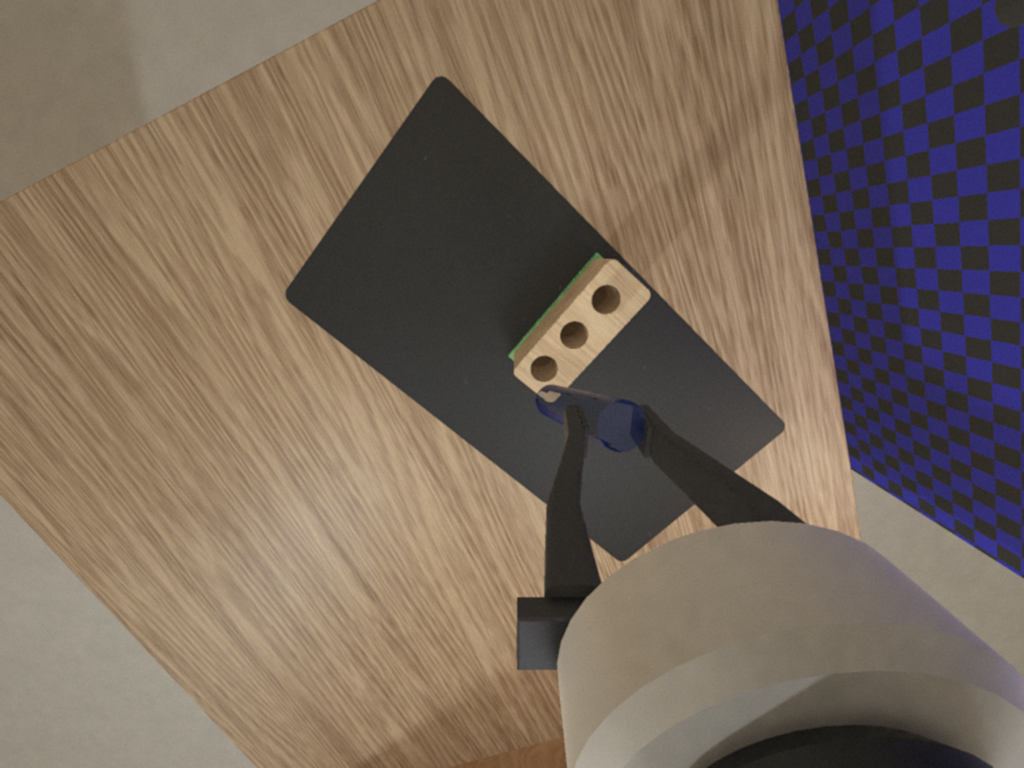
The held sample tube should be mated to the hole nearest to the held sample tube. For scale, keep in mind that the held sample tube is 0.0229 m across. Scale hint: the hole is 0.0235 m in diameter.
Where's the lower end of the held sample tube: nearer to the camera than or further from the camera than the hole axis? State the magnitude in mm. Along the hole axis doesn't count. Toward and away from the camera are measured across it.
Further, 6 mm
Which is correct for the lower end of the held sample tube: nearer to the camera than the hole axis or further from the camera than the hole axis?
Further
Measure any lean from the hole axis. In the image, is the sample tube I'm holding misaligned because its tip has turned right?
No
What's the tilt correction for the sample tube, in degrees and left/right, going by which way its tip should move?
14° right
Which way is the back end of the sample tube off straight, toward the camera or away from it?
Toward the camera, by 11°.
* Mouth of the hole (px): (544, 368)
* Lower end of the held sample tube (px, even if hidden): (550, 400)
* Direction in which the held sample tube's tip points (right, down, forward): [-0.18, -0.06, 0.98]
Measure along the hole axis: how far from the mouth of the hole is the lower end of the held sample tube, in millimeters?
Hard to tell from this far: probably 46 to 81 mm. A closer look would help.
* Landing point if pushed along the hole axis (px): (544, 375)
